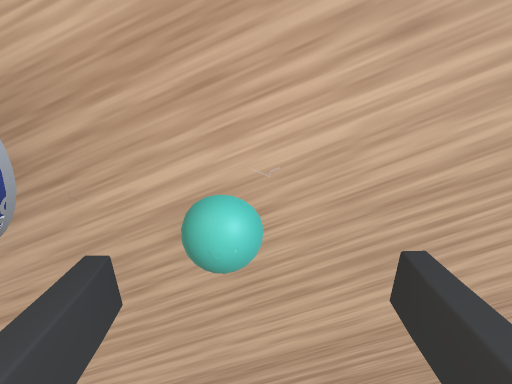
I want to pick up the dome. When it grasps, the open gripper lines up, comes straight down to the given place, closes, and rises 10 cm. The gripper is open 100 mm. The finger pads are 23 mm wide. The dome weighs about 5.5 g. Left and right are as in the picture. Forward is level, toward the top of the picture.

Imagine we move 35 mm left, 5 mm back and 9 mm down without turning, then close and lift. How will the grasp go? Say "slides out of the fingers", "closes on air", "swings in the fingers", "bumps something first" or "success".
slides out of the fingers

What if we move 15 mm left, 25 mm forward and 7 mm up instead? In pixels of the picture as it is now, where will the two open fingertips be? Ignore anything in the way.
[41, 231] and [373, 227]

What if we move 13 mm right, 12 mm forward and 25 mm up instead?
[115, 309] and [497, 303]
